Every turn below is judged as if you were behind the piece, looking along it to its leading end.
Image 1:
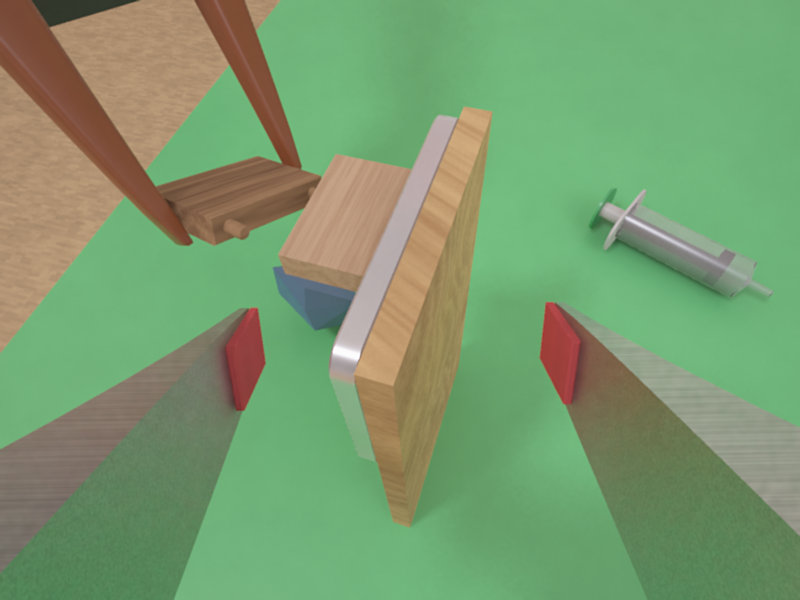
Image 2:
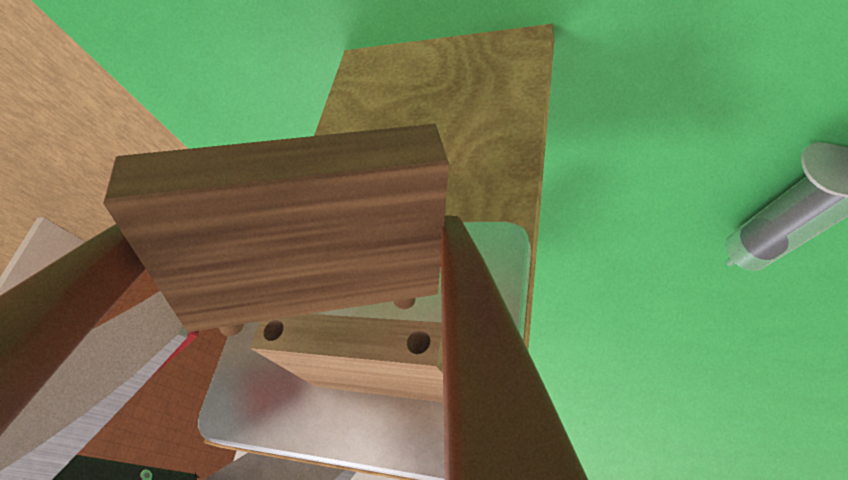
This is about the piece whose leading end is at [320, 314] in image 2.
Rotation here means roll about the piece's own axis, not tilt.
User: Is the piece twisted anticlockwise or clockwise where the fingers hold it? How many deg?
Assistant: Anticlockwise, 13°

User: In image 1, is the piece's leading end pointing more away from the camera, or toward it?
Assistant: Toward
